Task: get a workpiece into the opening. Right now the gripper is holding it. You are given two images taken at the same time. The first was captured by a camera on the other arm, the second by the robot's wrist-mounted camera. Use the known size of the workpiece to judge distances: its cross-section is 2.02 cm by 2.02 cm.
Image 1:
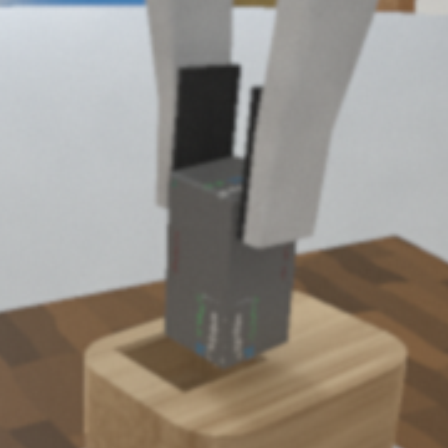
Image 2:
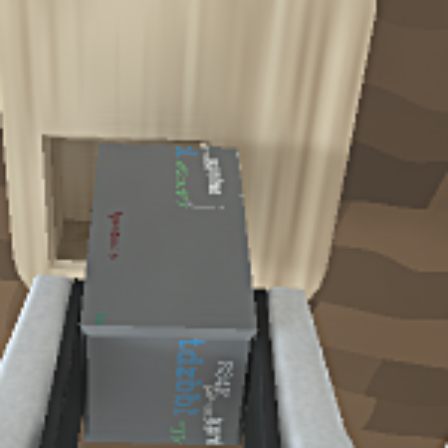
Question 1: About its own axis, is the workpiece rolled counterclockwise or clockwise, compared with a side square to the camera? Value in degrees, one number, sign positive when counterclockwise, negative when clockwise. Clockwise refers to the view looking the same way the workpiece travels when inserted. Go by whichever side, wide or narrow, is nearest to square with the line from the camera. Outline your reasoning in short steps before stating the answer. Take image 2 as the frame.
Across its tip, its midline runs from [105, 197] to [226, 201]
Square to the camera, that would run from [105, 199] to [226, 199]
So it's rolled about 2° clockwise
Answer: -2

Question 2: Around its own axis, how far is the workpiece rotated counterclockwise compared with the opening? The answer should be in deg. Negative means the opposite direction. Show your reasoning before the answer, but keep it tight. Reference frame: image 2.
Across its tip, its midline runs from [105, 197] to [226, 201]
Matched to the opening, that would run from [105, 197] to [226, 201]
So it's rolled about 0°
Answer: 0

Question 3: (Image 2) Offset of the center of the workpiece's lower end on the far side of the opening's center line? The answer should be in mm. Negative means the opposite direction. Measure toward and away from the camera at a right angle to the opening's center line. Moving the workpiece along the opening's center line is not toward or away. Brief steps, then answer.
Image 2: tip at [165, 199], opening at [125, 208]
Image 1: tip at [226, 341], opening at [190, 354]
Let g be the gap along the axis, d the offset away from image 2's camera, and s the offset to the right in image 2
s ≈ 6.1 mm
In image 2 it looks -2.1 mm out along the axis: 0.56 g + 0.82 d - 0.03 s = -2.1
In image 1 it looks 3.3 mm out along the axis: 0.89 g - 0.3 d - 0.36 s = 3.3
Solving: g = 4.4 mm, d = -5.3 mm
Answer: -5.3

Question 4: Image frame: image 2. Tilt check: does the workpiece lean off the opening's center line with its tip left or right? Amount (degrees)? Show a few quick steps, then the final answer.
Tip at [165, 199]
30 mm back along its center line: [165, 333]
If it were straight, that would be at [160, 329]
The difference has a component of 5.7 px right
At about 7.78 px/mm, that's 5.7 / 7.78 = 0.7 mm
Its rear end leans asin(0.7 / 30) = 1° that way, so its tip points left
Answer: Left, 1°
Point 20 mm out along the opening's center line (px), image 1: [193, 275]
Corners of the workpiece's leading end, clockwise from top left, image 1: [169, 337], [228, 315], [282, 344], [223, 369]
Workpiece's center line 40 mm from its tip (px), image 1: [235, 177]
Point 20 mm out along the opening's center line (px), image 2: [118, 287]
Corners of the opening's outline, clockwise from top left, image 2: [49, 141], [204, 147], [195, 270], [55, 263]
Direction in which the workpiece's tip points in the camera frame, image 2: [0.01, -0.66, 0.75]
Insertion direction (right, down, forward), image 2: [0.04, -0.64, 0.77]
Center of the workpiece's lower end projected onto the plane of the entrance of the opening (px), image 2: [166, 183]
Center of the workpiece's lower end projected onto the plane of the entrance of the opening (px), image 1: [225, 358]
